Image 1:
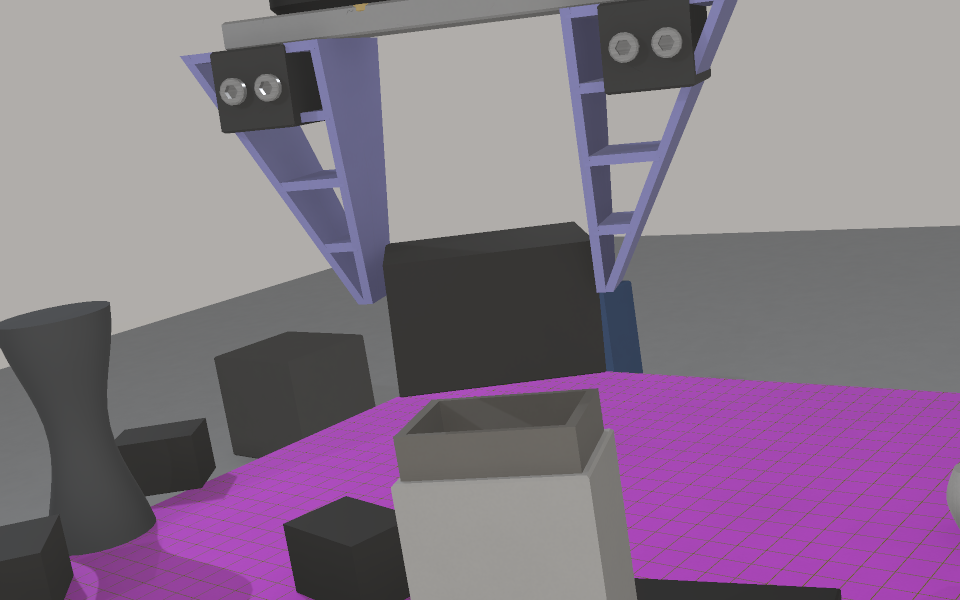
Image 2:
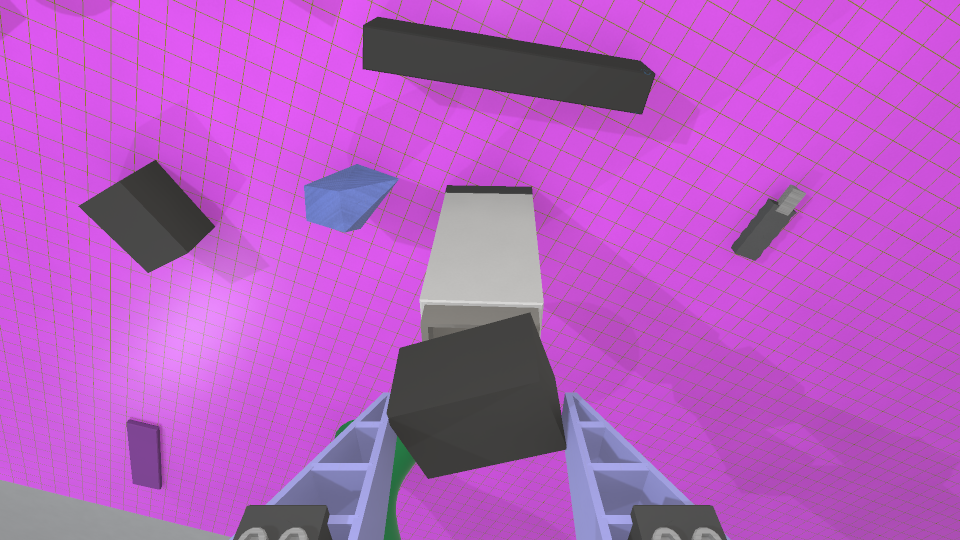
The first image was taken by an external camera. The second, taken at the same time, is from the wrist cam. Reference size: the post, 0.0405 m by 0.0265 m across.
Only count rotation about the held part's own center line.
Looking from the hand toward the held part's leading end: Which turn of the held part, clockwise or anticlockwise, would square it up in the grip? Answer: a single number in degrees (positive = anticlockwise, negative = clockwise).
-20
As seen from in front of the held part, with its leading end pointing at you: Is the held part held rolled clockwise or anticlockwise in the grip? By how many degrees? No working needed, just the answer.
Clockwise, 20°
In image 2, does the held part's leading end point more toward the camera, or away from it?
Away
